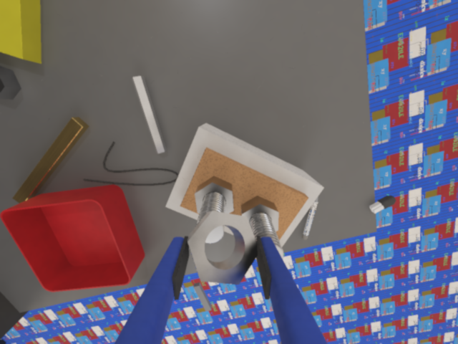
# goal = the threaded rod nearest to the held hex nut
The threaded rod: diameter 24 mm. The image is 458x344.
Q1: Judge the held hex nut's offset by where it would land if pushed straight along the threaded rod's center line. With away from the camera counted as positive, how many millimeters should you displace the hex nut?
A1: 4 mm

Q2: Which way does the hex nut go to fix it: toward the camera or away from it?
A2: Away from the camera, 4 mm.

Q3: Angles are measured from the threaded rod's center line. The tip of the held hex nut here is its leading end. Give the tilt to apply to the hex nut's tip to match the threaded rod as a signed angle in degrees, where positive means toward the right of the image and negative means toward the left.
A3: +11°

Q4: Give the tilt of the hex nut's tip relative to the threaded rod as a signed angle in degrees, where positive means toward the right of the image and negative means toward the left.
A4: -11°

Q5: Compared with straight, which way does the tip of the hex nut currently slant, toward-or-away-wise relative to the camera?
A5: Away from the camera

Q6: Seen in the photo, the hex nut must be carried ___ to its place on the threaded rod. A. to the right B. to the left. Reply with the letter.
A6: B

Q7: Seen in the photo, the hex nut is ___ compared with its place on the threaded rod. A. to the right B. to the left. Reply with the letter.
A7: A

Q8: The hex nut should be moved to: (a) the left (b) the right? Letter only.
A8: a
